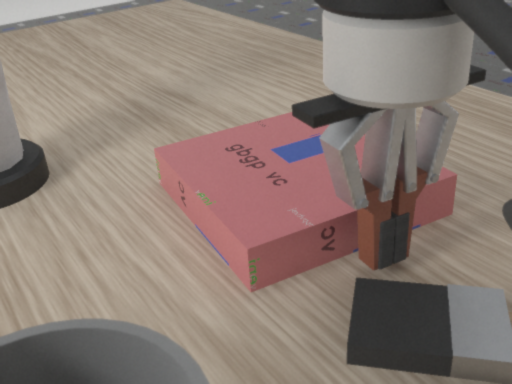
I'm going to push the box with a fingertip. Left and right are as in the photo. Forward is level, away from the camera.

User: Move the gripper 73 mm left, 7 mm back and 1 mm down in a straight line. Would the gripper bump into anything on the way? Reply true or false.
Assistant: true
